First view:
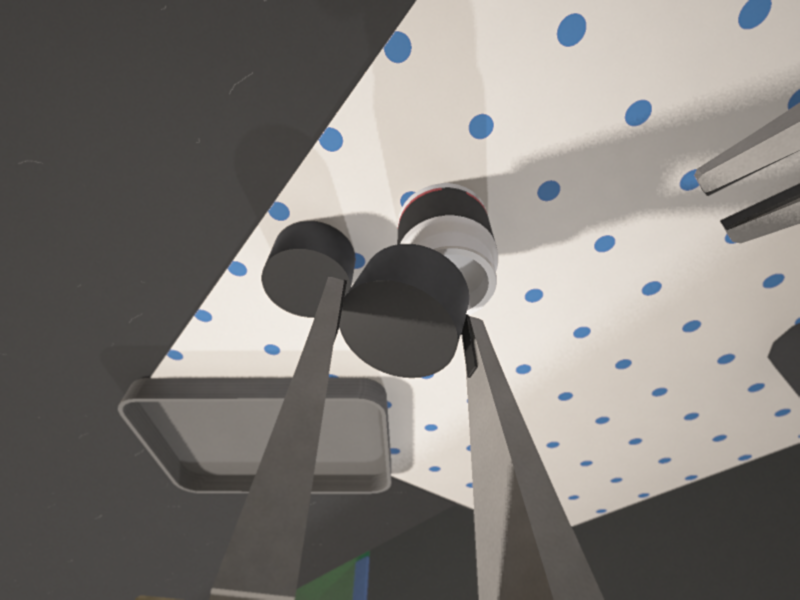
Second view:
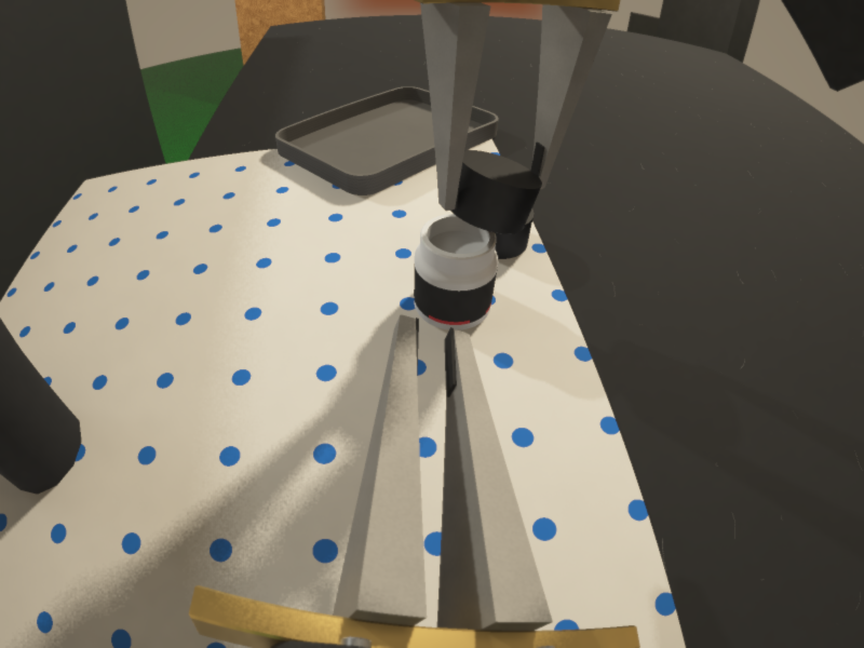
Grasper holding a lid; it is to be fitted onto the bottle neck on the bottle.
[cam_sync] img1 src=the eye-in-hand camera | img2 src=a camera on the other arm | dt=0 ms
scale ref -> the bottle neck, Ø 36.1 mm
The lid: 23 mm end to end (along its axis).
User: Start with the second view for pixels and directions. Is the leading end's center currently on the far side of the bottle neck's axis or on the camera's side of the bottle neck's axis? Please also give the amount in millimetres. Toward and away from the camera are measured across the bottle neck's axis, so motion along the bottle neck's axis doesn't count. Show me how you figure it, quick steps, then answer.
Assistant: The second view: leading end at (484, 212), bottle neck at (458, 234)
The first view: leading end at (414, 292), bottle neck at (449, 286)
Let g be the gap along the axis, d the offset away from the second view's camera, and s the offset to the right in the second view
s ≈ 11.3 mm
In the second view it looks 11.6 mm out along the axis: 0.8 g + 0.59 d - 0.02 s = 11.6
In the first view it looks -12.8 mm across the axis (right is positive): -0.89 d - 0.47 s = -12.8
Solving: g = 8.6 mm, d = 8.4 mm
Answer: Far side, 8.4 mm
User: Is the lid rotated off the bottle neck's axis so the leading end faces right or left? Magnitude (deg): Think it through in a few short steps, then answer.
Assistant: Leading end at (484, 212)
20 mm back along its center line: (498, 174)
If it were straight, that would be at (489, 175)
The difference has a component of 9.8 px right
At about 2.22 px/mm, that's 9.8 / 2.22 = 4.4 mm
Its tail end leans asin(4.4 / 20) = 13° that way, so its leading end points left
Answer: Left, 13°
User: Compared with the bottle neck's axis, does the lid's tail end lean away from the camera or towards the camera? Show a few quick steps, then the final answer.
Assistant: If it were straight, the lid would be seen about 57° from end-on
It's seen about 67° from end-on
Its tail end leans 67 - 57 = 10° away from the camera, so its leading end points towards the camera
Answer: Away
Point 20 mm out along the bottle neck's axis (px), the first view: (453, 322)
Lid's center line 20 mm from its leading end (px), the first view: (398, 326)
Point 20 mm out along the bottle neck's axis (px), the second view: (461, 198)
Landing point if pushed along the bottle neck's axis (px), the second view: (483, 226)
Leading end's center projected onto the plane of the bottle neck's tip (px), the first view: (414, 277)
